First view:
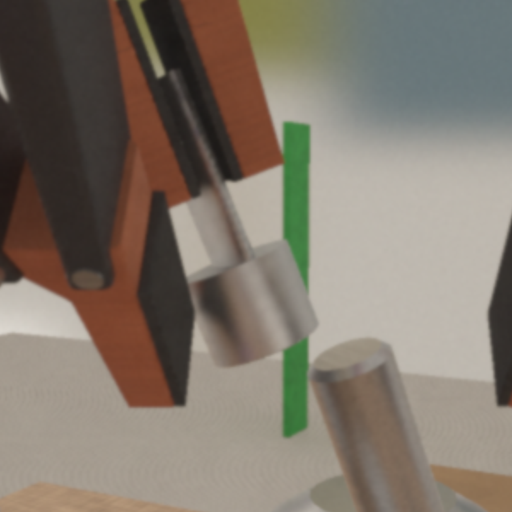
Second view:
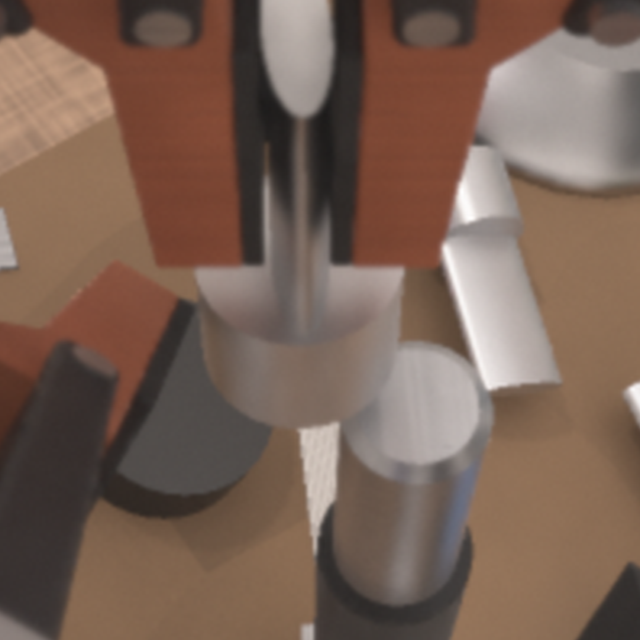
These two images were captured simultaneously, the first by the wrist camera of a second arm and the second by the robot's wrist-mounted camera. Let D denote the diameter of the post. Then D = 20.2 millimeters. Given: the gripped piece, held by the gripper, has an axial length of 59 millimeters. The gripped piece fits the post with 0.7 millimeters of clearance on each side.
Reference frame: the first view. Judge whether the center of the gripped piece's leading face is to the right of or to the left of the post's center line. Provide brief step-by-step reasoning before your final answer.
Leading end at x=267, y=344, post at x=347, y=353
Gap along the axis ≈ 8.3 mm
Pushed straight on, it lands at x=279, y=376
Its miss has a component of 71.6 px to the left
Scale that way ≈ 4.45 px/mm
Offset = 71.6 / 4.45 = 16.1 mm
Answer: left

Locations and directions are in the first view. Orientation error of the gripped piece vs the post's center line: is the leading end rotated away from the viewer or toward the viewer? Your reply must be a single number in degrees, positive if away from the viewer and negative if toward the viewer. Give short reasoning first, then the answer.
If it were straight, the gripped piece would be seen about 72° from end-on
It's seen about 78° from end-on
Its tail end leans 78 - 72 = 6° away from the viewer, so its leading end points toward the viewer
Answer: -6

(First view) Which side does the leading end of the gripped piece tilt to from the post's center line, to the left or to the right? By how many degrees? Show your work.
Leading end at x=267, y=344
50 mm back along its center line: x=176, y=125
If it were straight, that would be at x=184, y=122
The difference has a component of 9.2 px to the left
At about 4.91 px/mm, that's 9.2 / 4.91 = 1.9 mm
Its tail end leans asin(1.9 / 50) = 2° that way, so its leading end points to the right
Answer: 2° right

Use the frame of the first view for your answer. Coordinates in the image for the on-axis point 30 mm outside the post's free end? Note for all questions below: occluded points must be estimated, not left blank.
x=304, y=228

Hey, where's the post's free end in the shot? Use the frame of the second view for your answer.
x=417, y=405

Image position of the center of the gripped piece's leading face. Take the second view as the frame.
x=300, y=343

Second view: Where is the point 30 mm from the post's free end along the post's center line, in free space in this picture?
x=433, y=300

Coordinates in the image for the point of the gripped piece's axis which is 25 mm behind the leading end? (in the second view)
x=298, y=229

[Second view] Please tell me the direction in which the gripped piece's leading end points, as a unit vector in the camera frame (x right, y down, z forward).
[0.01, 0.61, 0.79]

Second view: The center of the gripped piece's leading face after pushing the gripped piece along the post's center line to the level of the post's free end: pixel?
x=300, y=370
